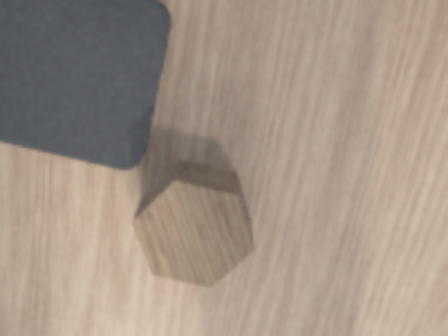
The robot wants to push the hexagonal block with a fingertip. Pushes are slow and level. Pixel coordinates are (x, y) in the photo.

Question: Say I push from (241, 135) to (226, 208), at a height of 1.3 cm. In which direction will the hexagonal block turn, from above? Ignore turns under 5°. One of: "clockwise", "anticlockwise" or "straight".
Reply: clockwise
